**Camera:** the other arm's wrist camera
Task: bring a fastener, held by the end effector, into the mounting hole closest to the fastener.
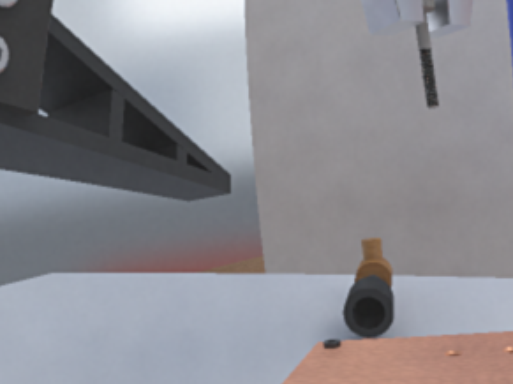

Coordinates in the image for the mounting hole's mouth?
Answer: [454, 353]
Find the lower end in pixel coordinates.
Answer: [433, 107]
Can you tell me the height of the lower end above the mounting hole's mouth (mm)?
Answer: 56.2 mm
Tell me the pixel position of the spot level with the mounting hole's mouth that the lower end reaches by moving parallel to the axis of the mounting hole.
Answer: [450, 349]
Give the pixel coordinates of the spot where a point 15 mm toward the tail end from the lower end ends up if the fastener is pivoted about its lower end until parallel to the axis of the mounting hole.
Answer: [428, 42]
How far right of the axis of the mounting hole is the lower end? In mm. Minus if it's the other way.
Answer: -0.8
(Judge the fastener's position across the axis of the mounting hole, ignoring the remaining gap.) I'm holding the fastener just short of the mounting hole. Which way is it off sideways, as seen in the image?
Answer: Left.
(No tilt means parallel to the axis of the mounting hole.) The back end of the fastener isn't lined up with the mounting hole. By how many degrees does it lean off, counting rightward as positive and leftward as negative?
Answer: -4°
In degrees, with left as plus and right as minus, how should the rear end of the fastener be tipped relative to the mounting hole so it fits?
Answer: -4°
